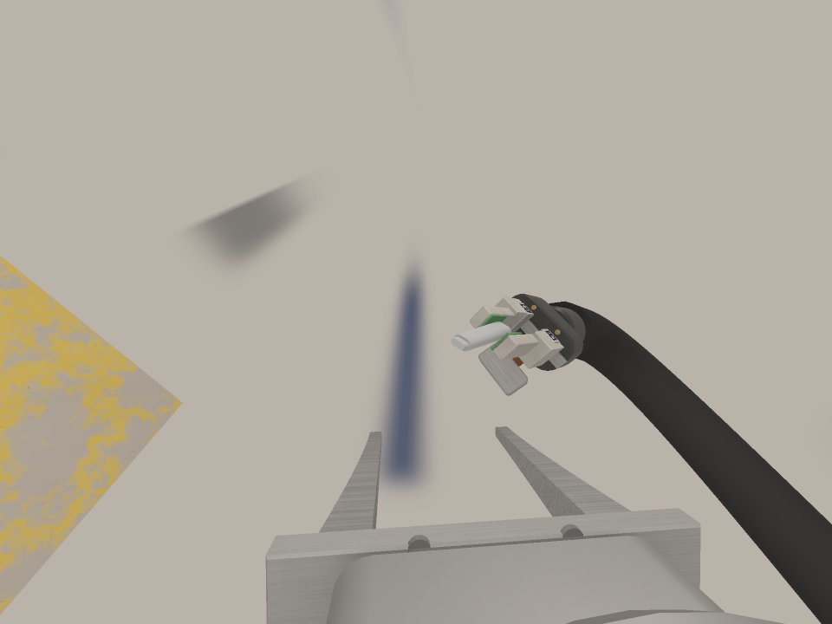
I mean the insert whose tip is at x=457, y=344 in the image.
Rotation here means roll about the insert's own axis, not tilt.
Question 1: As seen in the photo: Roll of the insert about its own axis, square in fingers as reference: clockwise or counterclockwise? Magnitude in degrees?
18.8° counterclockwise
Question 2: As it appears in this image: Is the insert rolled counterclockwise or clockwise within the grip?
counterclockwise
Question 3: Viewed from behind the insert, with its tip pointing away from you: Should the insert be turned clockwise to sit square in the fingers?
no
